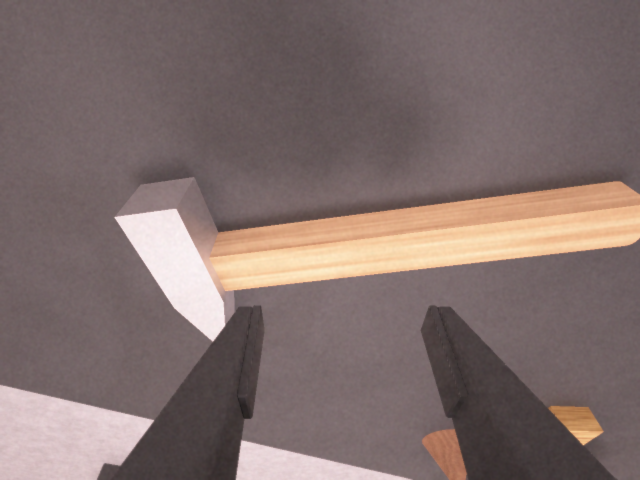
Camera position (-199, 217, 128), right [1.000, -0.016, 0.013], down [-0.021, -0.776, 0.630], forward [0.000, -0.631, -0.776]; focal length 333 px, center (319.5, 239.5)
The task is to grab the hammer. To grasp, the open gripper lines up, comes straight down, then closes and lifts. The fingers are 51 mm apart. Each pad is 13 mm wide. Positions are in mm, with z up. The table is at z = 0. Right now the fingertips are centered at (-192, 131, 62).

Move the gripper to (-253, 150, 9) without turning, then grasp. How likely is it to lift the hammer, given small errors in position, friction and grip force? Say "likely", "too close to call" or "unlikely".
too close to call

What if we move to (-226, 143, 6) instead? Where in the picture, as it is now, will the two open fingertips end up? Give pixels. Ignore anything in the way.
(194, 194) and (315, 195)

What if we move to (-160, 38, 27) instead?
(346, 368) and (435, 368)

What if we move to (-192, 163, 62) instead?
(247, 238) and (446, 239)
